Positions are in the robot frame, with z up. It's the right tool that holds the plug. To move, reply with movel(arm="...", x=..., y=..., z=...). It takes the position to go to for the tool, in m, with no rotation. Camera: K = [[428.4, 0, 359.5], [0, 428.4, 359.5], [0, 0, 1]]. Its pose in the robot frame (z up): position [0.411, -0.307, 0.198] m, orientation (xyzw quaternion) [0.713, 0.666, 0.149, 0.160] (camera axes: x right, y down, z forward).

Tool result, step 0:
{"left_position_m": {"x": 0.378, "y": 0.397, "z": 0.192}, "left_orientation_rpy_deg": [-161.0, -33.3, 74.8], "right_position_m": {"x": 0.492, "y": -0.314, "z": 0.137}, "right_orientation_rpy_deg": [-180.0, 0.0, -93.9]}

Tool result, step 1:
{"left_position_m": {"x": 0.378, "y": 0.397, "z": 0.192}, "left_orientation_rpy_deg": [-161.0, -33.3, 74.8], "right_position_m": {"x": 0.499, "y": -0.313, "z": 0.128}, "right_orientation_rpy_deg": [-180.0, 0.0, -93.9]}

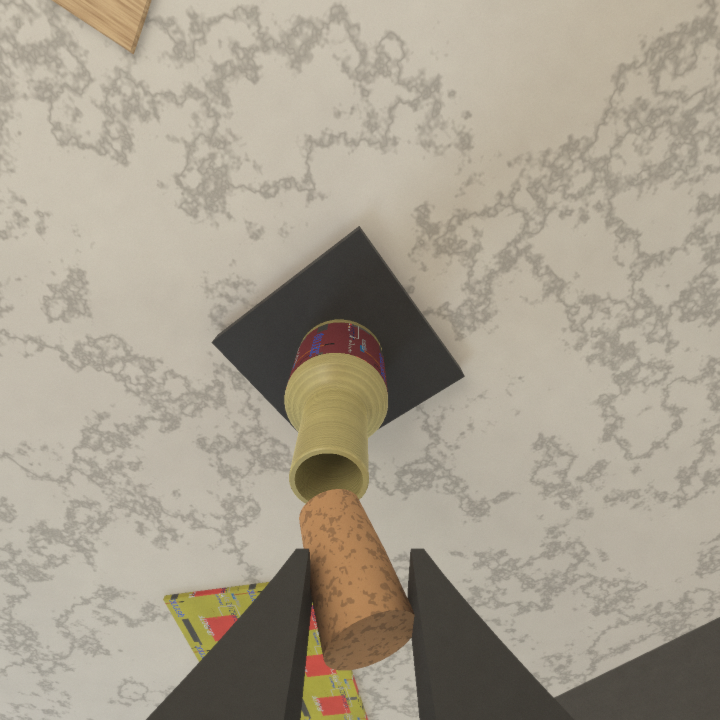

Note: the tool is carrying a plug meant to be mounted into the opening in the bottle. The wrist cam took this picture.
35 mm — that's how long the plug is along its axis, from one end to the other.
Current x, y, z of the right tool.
{"x": 0.499, "y": -0.313, "z": 0.128}
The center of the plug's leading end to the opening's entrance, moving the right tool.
movel(arm="right", x=0.499, y=-0.314, z=0.115)
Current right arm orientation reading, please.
[-180.0, 0.0, -93.9]
